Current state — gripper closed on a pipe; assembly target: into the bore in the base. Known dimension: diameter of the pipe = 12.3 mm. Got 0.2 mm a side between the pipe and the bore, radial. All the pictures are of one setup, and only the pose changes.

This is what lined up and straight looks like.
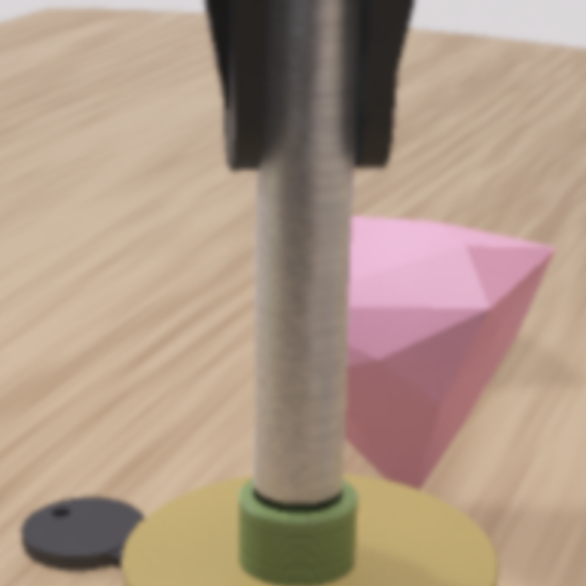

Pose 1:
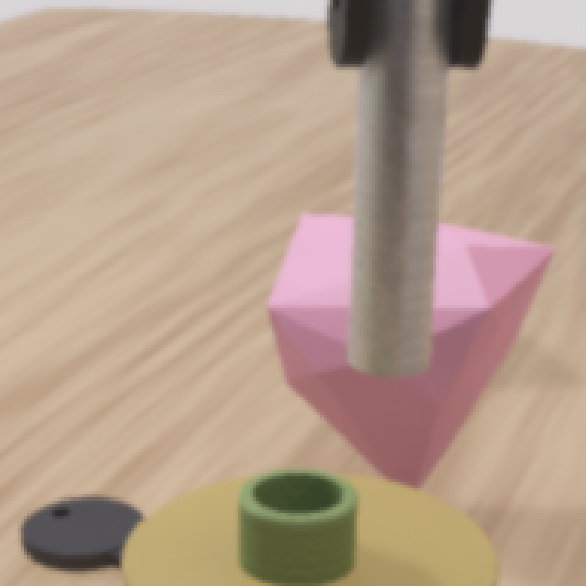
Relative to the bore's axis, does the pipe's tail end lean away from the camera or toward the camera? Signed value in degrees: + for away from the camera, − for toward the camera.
0
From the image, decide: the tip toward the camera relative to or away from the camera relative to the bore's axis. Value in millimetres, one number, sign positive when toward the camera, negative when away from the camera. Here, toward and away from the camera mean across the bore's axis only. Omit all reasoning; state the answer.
-22.4

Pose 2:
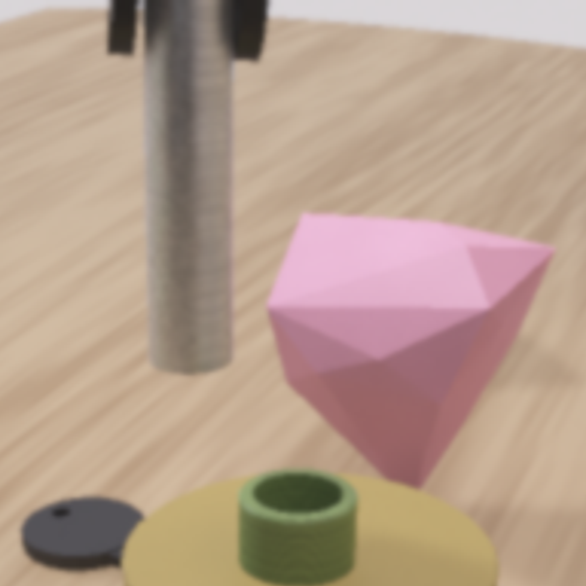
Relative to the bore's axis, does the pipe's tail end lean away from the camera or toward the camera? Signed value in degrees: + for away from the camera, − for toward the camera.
0
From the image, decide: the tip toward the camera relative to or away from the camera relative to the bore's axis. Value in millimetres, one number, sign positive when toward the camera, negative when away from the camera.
-19.3

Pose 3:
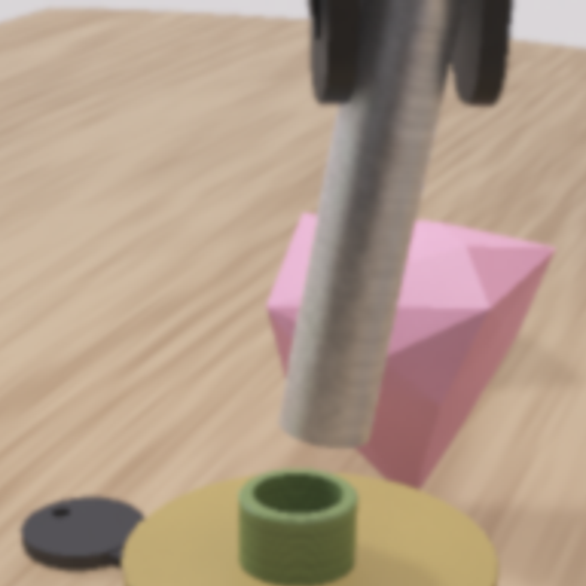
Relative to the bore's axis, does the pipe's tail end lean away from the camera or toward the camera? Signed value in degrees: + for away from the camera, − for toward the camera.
1
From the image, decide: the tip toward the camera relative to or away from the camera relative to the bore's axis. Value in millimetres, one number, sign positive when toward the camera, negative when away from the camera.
3.7

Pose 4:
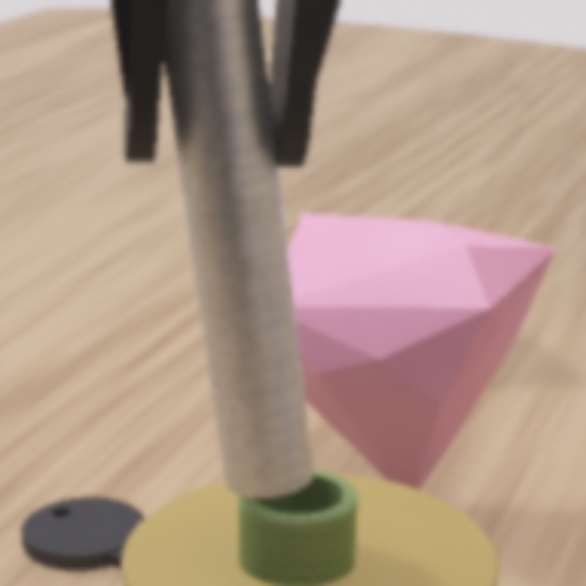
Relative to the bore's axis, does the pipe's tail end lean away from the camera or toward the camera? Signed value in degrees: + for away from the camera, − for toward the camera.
-1
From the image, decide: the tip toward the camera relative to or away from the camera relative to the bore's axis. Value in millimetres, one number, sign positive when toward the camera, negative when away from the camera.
0.6
